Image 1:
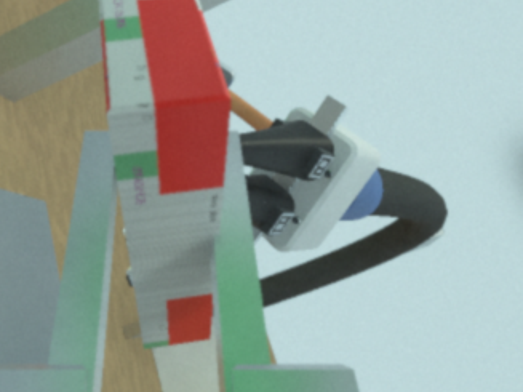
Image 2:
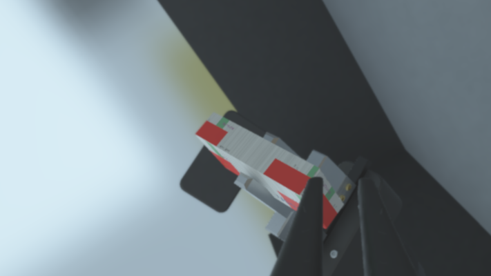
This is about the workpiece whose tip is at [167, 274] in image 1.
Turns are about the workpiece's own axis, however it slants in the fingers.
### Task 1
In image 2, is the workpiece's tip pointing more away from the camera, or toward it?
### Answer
Toward
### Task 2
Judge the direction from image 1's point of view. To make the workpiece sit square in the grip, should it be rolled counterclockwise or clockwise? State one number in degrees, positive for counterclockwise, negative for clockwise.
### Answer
-8
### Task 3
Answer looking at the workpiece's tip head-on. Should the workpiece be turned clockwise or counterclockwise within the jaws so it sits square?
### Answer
Counterclockwise
